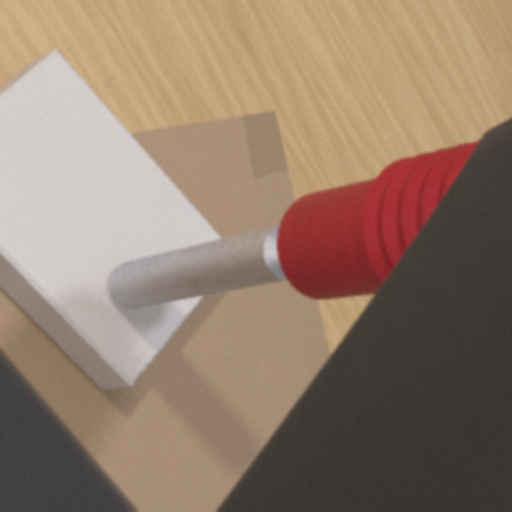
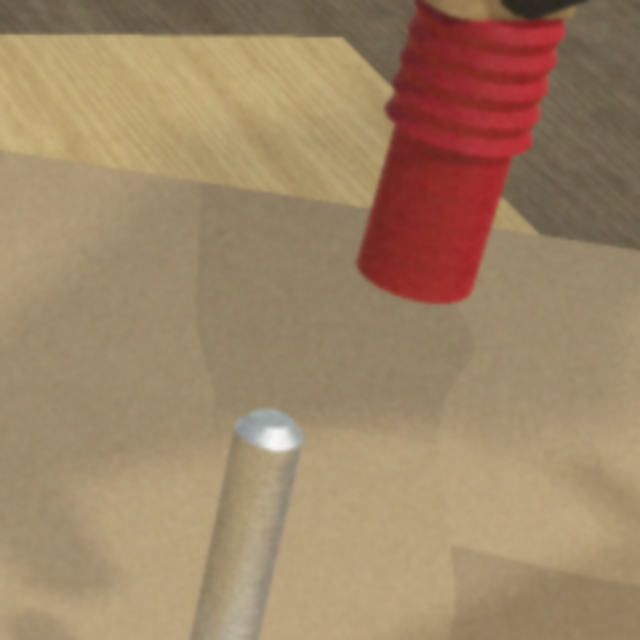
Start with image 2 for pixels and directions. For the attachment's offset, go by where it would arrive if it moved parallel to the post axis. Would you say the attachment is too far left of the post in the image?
No
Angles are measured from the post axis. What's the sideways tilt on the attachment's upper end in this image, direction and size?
Right, 3°
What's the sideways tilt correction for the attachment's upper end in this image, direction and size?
Left, 3°
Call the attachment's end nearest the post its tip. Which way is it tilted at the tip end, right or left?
left
